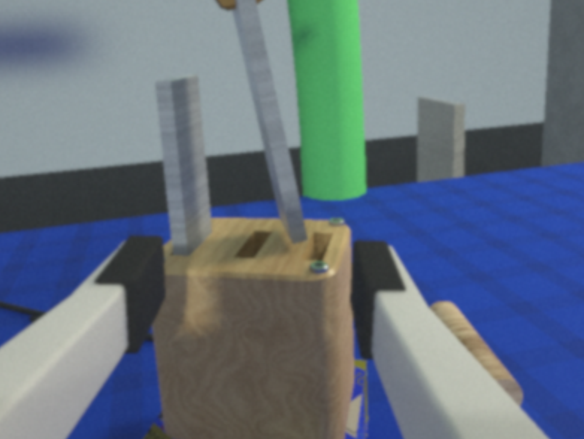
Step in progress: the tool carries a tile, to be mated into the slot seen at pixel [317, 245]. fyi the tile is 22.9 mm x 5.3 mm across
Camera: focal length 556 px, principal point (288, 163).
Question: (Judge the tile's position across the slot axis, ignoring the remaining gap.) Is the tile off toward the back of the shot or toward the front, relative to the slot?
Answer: Toward the back
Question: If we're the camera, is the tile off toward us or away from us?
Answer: away from us
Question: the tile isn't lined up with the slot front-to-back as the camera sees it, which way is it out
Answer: back, away from the camera
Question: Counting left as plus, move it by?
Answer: -7.9 mm
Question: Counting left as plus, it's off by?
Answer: 7.9 mm
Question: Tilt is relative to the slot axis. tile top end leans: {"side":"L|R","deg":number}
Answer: {"side":"L","deg":9}
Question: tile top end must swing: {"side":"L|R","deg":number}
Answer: {"side":"R","deg":9}
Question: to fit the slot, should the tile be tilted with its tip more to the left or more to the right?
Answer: left
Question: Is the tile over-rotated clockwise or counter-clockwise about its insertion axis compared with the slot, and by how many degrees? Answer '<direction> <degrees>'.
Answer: counter-clockwise 23
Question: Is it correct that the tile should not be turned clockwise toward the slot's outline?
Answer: No
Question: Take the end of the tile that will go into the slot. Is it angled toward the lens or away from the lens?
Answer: Away from the lens
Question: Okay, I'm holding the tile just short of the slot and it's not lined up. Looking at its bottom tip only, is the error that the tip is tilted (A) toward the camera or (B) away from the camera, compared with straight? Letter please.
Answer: B
